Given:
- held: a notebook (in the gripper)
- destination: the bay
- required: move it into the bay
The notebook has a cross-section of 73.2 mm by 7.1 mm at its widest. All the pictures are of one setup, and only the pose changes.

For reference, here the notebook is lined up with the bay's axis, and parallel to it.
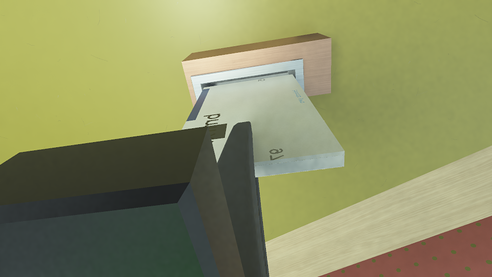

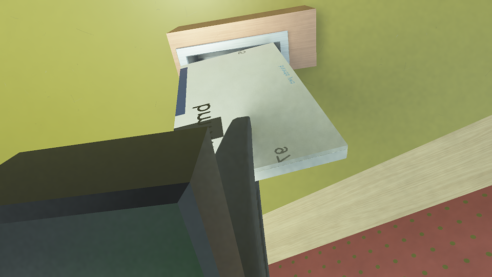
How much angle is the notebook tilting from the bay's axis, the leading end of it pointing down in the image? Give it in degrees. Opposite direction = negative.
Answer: -8
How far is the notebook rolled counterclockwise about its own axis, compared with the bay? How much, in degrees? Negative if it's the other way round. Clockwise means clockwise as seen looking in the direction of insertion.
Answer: 3
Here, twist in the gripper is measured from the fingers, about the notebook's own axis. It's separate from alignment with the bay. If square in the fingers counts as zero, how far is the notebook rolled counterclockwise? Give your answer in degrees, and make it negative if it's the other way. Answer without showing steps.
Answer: 4
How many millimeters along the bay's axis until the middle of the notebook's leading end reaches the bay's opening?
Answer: Can't tell exactly when looking along the axis: roughly 2 to 26 mm. A look from the side would help.
